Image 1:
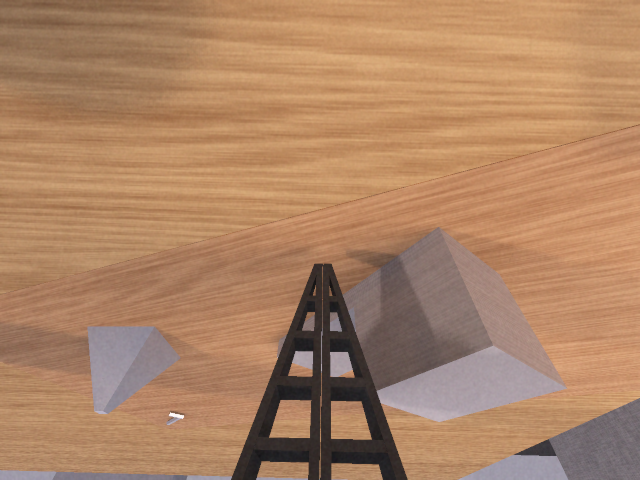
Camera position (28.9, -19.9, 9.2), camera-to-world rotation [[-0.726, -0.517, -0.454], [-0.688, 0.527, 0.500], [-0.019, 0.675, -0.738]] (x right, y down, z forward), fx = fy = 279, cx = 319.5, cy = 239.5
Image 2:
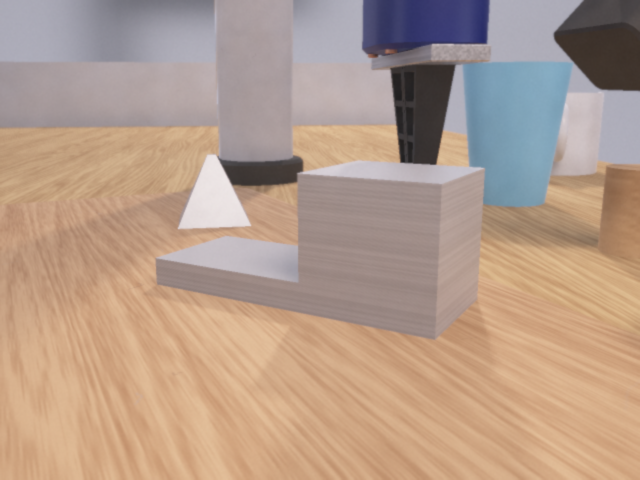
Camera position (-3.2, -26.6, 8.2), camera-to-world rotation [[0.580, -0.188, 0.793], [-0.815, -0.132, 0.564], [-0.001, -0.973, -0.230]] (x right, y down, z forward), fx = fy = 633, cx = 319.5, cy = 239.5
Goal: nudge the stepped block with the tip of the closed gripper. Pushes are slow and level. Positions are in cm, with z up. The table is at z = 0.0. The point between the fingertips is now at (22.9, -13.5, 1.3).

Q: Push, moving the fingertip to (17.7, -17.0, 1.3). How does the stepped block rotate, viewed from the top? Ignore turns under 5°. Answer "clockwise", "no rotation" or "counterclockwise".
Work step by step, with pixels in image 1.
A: The push goes from (322, 266) to (462, 283).
In image 1, it goes mostly right.
The center of mass is at (410, 331). Projected to the push's height, it's at (406, 315).
The push's line passes above the center of mass.
Pushing right, above the center of mass, turns it clockwise.
Answer: clockwise

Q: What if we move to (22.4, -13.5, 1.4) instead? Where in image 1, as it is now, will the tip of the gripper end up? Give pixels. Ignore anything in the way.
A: (330, 273)

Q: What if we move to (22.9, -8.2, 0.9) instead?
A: (253, 309)

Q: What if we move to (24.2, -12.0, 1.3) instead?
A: (276, 269)

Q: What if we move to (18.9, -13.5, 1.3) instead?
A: (382, 305)
